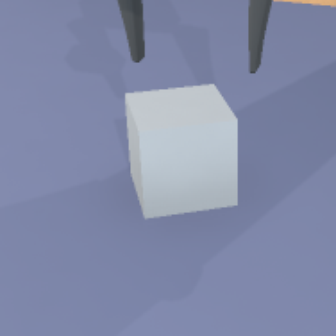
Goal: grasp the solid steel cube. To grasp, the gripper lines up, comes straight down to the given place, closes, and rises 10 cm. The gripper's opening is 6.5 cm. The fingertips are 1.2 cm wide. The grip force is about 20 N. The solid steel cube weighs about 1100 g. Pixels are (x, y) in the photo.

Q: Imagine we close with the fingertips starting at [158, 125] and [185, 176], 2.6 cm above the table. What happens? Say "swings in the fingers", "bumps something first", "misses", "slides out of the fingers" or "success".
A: success
